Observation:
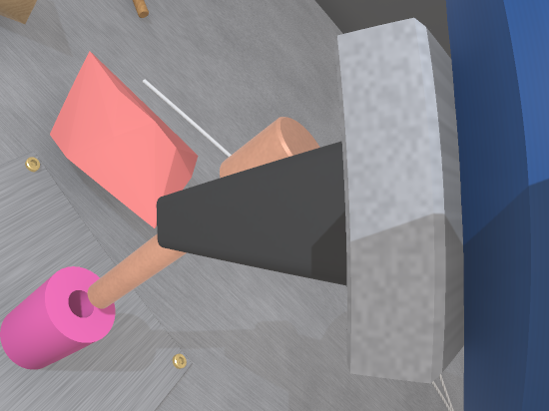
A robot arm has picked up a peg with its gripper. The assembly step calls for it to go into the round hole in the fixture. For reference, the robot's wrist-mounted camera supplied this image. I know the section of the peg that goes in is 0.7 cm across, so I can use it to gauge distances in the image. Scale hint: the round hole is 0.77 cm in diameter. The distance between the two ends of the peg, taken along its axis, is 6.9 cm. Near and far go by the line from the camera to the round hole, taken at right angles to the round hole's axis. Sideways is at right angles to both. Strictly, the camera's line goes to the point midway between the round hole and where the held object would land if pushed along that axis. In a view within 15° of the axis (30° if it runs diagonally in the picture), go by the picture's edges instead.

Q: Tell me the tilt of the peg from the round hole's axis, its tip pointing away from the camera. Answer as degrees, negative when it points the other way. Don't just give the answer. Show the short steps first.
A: If it were straight, the peg would be seen about 36° from end-on
It's seen about 37° from end-on
Its rear end leans 37 - 36 = 1° farther from the camera, so its tip points closer to the camera
Answer: -1
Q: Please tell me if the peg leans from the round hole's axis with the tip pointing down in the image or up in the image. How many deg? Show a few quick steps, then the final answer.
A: Tip at (98, 296)
50 mm back along its center line: (230, 201)
If it were straight, that would be at (233, 209)
The difference has a component of 8.4 px up in the image
At about 5.33 px/mm, that's 8.4 / 5.33 = 1.6 mm
Its rear end leans asin(1.6 / 50) = 2° that way, so its tip points down in the image
Answer: down, 2°
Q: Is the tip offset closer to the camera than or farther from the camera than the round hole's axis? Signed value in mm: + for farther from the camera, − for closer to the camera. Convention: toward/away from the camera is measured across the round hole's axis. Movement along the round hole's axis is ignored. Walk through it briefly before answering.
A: Tip at (98, 296), round hole at (81, 303)
Gap along the axis ≈ 3.4 mm
Pushed straight in, it lands at (91, 300)
Its miss has a component of 10.6 px farther from the camera
Scale that way ≈ 3.09 px/mm
Offset = 10.6 / 3.09 = 3.4 mm
Answer: +3.4
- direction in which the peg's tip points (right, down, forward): [-0.67, 0.46, 0.58]
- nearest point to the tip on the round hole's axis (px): (87, 299)
